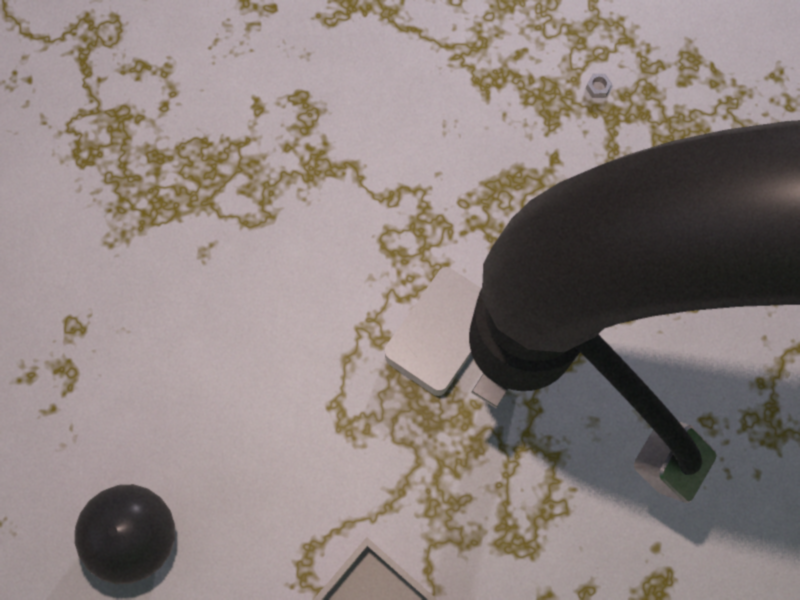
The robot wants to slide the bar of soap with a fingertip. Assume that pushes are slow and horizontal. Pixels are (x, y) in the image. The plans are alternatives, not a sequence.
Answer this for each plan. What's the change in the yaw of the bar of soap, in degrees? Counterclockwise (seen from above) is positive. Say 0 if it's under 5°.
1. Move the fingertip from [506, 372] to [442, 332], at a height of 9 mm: 0
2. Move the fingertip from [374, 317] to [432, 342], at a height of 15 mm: 15
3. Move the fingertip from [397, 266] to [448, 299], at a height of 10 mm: -21
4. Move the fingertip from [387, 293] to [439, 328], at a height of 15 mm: 0
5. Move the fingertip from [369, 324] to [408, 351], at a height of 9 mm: 21
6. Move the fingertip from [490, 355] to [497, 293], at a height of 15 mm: 17
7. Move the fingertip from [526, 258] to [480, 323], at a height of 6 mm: -9
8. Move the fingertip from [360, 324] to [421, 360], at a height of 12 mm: 32
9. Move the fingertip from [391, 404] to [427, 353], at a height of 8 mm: 0
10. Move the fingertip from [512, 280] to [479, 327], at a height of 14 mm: -13
